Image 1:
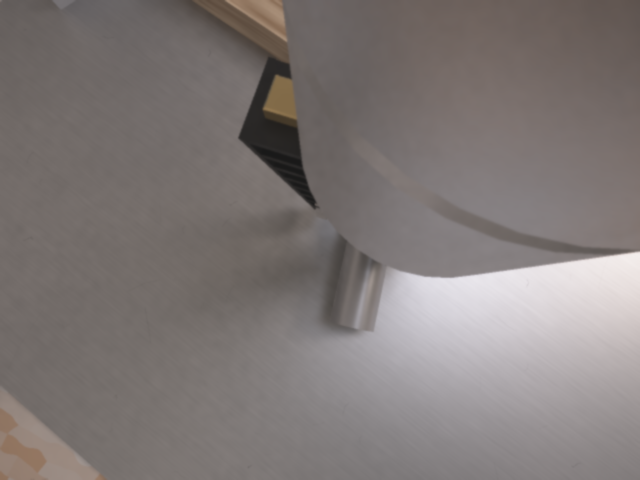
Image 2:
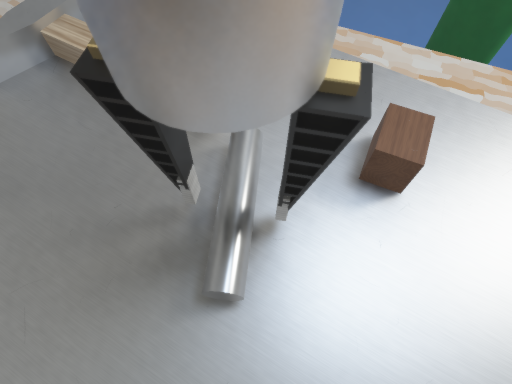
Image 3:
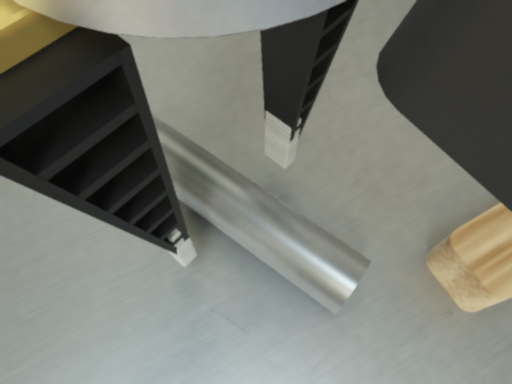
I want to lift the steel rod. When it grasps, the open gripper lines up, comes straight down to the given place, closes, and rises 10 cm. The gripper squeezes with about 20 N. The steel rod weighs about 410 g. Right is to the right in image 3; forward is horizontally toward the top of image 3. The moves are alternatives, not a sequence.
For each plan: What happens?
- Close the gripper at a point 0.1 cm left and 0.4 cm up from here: It slips out of the fingers as they lift.
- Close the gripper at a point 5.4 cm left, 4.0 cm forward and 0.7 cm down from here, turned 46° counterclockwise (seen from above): A finger catches its edge, and pushes it aside.
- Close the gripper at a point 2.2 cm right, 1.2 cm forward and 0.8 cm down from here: A finger hits the steel rod on the way in.
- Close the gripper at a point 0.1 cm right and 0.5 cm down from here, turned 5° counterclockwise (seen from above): It's held firmly, and lifts cleanly.
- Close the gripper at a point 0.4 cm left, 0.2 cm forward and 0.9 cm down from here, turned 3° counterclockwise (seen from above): It's held firmly, and lifts cleanly.
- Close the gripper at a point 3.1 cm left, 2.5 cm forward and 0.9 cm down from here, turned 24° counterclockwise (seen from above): It swings in the fingers, since they grip too far from its center of mass.
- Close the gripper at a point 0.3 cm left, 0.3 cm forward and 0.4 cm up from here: It slips out of the fingers as they lift.
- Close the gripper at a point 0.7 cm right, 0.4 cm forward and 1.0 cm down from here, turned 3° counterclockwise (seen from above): It's held firmly, and lifts cleanly.
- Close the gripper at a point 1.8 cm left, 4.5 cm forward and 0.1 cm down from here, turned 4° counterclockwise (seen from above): A finger hits the steel rod on the way in.
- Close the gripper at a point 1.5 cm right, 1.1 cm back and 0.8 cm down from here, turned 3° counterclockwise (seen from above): It's held firmly, and lifts cleanly.
